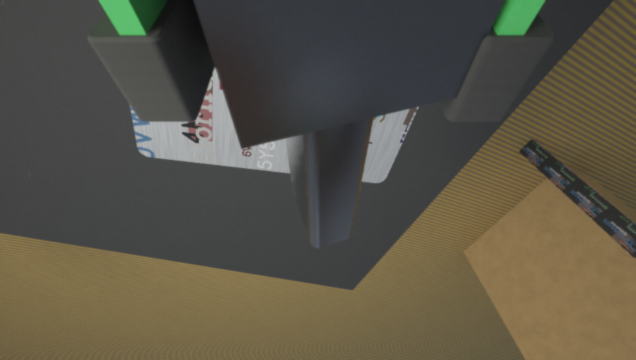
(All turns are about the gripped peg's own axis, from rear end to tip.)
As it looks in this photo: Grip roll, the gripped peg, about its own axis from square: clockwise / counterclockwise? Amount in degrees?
18.5° counterclockwise
